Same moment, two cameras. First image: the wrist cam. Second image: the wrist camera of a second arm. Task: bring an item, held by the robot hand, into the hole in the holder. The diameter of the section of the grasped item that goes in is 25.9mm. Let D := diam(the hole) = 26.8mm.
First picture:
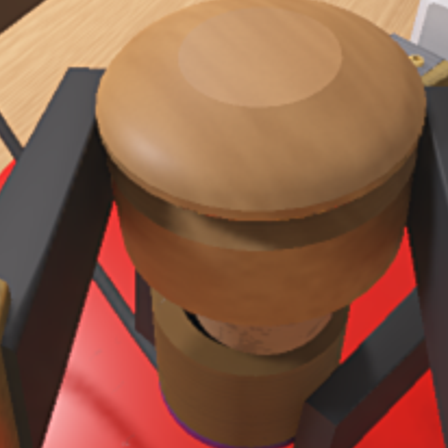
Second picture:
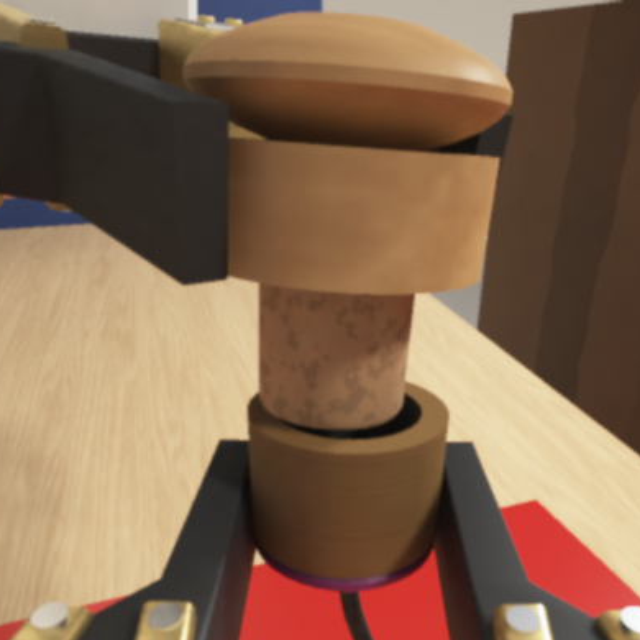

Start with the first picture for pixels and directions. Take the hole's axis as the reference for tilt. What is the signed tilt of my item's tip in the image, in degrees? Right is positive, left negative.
3°
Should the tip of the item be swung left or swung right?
It should be swung left.
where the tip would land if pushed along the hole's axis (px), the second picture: (330, 406)
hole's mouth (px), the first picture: (251, 287)
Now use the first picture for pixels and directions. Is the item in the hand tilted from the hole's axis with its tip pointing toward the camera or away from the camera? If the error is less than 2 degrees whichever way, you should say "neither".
neither
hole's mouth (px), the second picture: (348, 407)
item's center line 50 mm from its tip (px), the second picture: (349, 71)
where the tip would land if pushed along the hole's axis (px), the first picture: (264, 298)
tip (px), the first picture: (264, 295)
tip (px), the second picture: (330, 402)
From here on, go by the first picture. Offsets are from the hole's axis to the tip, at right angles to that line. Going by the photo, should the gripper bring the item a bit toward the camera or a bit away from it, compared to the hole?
A bit away from the camera, 2.2 mm.
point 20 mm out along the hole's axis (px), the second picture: (352, 295)
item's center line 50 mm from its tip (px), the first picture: (260, 81)
